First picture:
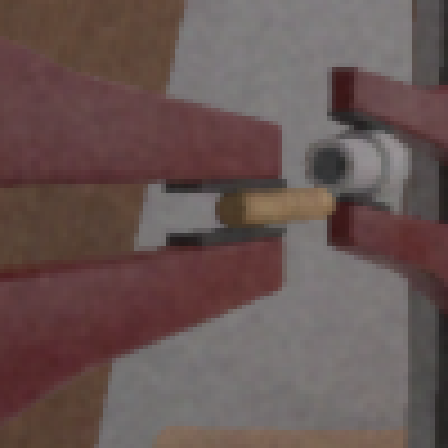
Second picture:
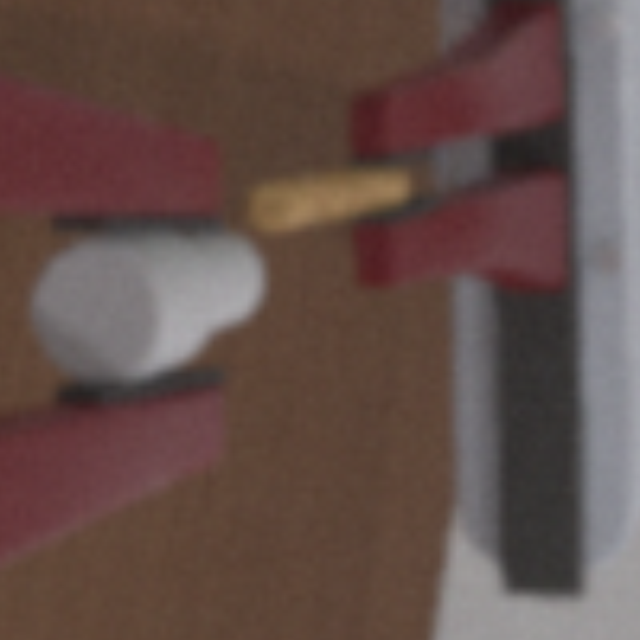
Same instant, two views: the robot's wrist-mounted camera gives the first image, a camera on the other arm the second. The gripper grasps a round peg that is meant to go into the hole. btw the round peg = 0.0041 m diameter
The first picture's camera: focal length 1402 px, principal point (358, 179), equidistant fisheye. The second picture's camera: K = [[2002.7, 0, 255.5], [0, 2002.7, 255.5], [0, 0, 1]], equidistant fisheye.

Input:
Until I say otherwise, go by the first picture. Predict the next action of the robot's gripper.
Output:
Shift the round peg 5.1 mm up in the image and 0.9 mm away from the camera. Then push it straight in.
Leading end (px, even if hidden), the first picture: (319, 203)
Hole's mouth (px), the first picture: (329, 165)
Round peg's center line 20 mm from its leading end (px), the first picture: (272, 206)
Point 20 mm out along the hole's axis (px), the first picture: (283, 165)
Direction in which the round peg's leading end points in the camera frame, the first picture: [0.25, 0.00, 0.97]
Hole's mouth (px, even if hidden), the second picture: (221, 277)
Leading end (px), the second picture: (267, 207)
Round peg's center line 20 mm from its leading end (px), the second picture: (344, 193)
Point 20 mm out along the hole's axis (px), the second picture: (302, 253)
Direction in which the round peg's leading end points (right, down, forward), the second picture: [-0.37, 0.09, -0.92]
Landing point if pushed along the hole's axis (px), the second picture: (231, 215)
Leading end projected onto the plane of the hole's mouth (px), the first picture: (337, 202)

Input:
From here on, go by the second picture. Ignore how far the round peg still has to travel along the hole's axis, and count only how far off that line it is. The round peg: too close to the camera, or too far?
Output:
Too close

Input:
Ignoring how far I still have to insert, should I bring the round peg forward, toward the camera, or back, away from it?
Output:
I should bring it back.
